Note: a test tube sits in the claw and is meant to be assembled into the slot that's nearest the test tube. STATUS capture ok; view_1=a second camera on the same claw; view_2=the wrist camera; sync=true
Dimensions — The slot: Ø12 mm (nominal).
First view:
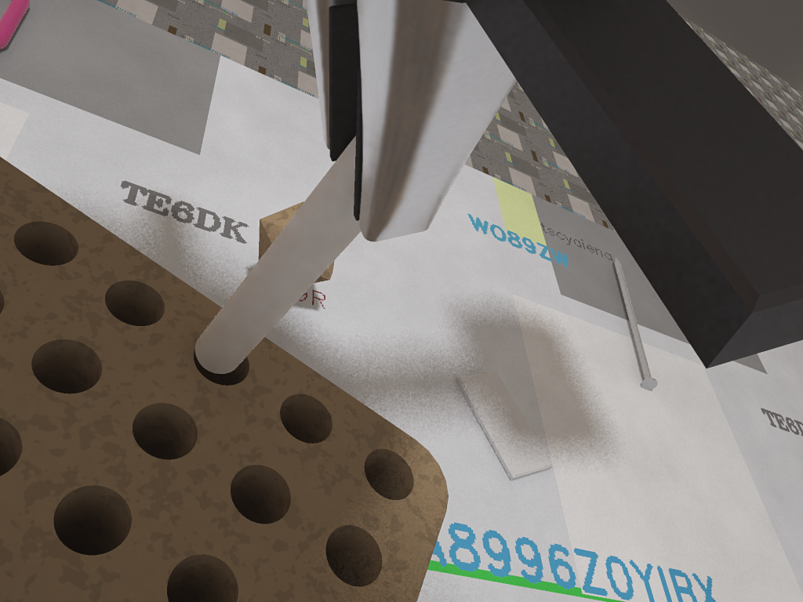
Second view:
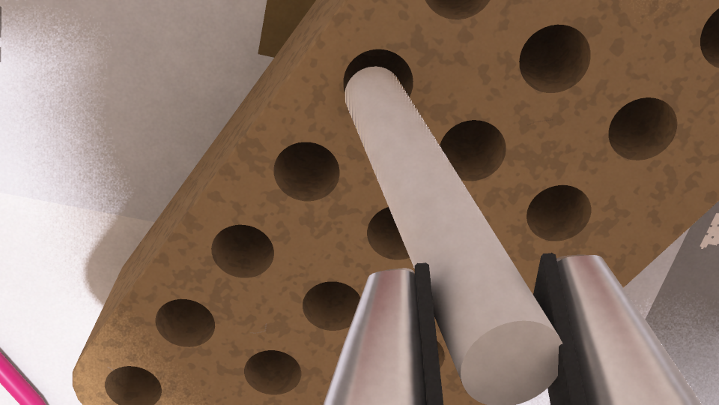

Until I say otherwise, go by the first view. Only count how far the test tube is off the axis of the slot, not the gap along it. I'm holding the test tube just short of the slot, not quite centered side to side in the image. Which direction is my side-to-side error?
Leftward.

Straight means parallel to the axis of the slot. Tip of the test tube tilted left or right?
Left

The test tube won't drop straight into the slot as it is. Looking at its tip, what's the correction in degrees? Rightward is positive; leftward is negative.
+5°

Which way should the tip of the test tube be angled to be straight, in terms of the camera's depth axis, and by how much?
Toward the camera, 8°
